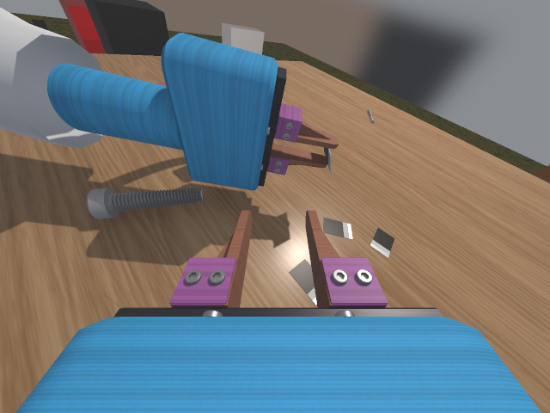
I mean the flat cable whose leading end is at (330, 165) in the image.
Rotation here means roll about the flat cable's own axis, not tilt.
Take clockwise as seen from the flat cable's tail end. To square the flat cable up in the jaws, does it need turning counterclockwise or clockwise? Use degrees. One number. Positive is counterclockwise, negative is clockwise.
25.2
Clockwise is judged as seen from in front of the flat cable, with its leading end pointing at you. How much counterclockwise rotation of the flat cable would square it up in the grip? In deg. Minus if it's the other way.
-25.2
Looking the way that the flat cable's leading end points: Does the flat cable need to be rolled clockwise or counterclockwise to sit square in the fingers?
counterclockwise
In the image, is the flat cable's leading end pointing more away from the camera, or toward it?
toward
